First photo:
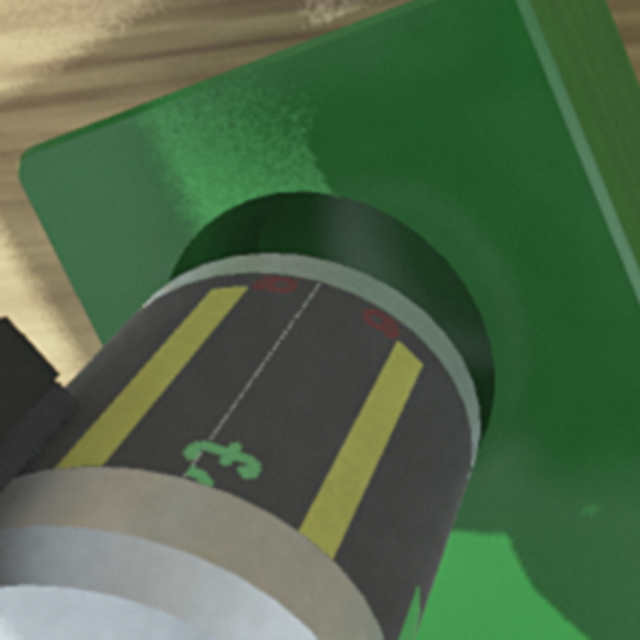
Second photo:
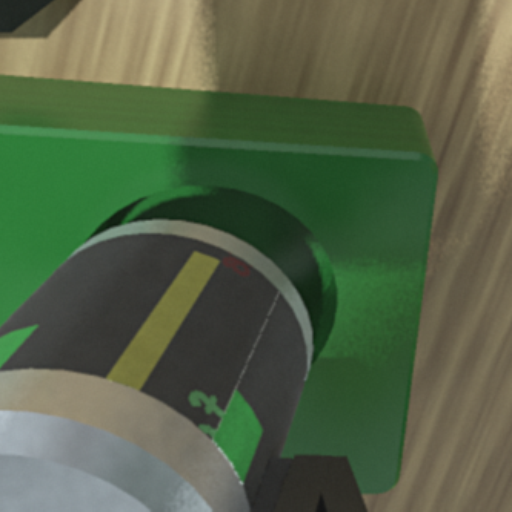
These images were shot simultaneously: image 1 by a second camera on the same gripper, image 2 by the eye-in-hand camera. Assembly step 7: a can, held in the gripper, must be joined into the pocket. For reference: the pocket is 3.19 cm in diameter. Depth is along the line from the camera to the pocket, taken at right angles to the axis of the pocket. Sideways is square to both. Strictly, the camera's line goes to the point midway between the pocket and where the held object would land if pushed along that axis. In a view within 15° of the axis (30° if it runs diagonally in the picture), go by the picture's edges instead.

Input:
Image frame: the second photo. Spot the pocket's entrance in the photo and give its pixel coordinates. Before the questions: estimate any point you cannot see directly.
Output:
(206, 304)
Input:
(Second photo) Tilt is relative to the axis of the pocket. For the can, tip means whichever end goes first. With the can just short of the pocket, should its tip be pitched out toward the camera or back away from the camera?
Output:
Back away from the camera
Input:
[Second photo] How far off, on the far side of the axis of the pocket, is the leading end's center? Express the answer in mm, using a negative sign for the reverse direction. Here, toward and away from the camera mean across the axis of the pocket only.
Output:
1
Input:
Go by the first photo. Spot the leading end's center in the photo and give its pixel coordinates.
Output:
(308, 396)
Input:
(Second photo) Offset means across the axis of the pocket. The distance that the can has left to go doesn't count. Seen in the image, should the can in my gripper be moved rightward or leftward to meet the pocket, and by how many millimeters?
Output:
Rightward, 1 mm
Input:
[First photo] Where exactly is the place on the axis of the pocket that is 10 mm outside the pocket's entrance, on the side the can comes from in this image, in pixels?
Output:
(259, 421)
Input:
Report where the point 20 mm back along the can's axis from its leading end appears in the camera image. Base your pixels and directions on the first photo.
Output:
(192, 588)
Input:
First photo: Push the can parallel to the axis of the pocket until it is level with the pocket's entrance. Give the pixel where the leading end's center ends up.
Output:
(332, 372)
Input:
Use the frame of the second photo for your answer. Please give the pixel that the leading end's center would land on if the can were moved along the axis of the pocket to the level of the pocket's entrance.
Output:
(194, 305)
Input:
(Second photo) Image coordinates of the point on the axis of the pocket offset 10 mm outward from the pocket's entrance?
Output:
(190, 353)
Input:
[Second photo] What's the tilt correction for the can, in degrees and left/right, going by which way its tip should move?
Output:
8° left
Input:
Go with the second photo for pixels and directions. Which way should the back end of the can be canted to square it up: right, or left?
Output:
It should be canted right.
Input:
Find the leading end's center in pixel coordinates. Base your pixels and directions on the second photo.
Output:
(188, 324)
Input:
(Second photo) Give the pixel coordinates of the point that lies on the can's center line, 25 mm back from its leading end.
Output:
(77, 506)
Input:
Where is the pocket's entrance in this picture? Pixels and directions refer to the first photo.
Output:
(324, 359)
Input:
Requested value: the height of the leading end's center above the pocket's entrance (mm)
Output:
4 mm
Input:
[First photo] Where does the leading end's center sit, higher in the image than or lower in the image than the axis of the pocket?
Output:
lower
